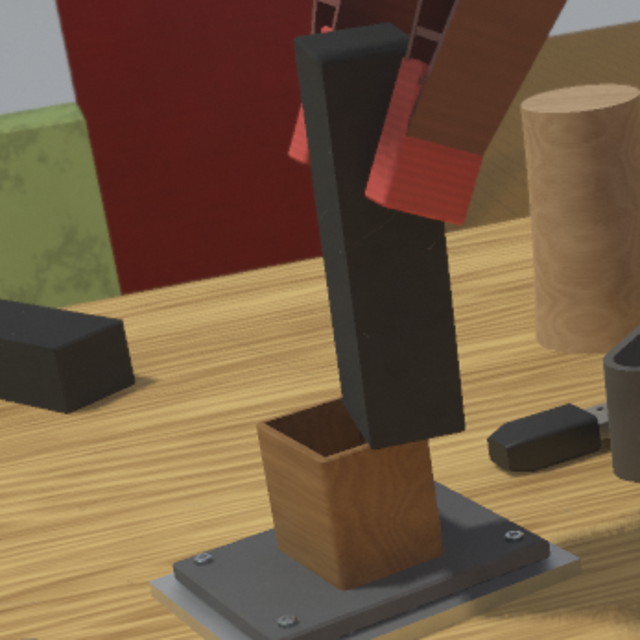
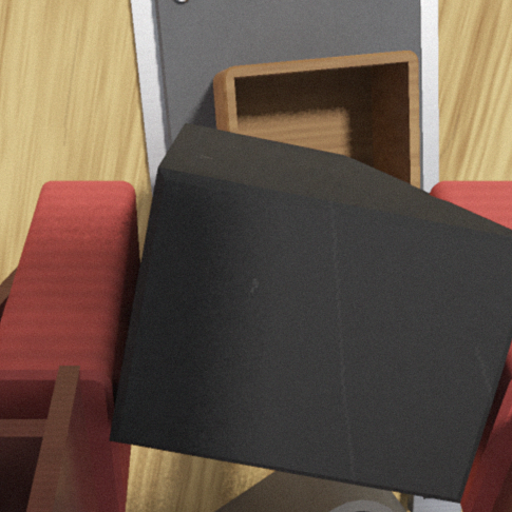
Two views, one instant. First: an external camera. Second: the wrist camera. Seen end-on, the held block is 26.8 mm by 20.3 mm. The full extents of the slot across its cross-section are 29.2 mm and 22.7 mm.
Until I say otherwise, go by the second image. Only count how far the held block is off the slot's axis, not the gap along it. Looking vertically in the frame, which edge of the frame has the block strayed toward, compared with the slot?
The bottom edge
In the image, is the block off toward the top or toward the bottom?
Bottom
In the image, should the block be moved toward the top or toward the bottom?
Top
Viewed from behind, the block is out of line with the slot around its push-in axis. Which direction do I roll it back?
Counterclockwise
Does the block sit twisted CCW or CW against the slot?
It sits twisted 16.2° CW.
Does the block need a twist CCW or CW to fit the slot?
It needs a 16.2° twist CCW.
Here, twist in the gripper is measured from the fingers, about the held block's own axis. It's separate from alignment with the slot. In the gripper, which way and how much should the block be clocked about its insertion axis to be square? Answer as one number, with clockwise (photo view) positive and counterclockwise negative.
-11.1°
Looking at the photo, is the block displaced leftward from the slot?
Yes
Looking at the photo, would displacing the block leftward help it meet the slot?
No
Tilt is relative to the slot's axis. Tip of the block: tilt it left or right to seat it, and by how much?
Left by 2.6°
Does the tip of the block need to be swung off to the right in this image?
No.
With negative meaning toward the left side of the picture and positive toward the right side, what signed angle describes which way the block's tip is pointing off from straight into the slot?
+2.6°
